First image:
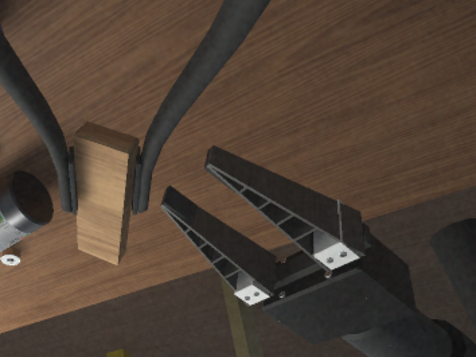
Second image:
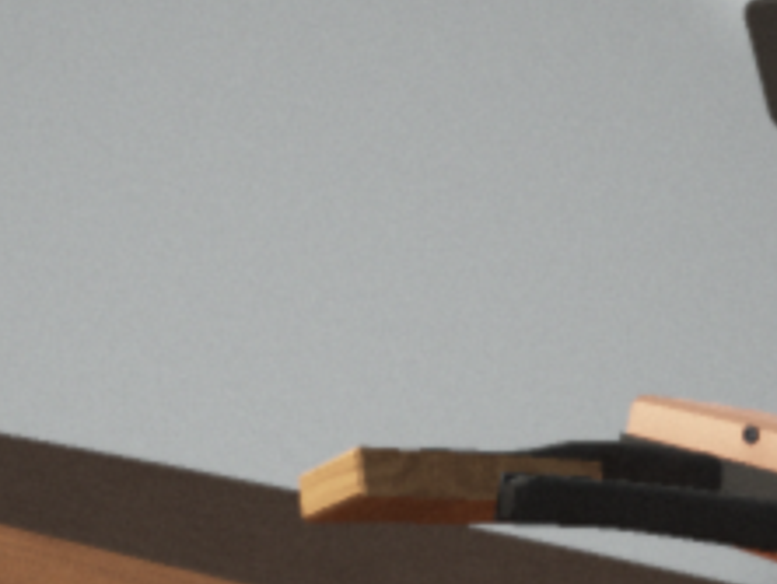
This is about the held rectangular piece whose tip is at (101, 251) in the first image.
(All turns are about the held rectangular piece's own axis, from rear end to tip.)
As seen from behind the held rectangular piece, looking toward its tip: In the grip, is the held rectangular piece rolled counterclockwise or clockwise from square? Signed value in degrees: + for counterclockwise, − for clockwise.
-26
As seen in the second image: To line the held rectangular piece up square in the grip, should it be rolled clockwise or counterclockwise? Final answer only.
clockwise
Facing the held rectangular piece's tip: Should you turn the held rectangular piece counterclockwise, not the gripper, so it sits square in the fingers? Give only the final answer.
no
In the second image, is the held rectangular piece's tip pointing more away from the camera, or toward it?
toward
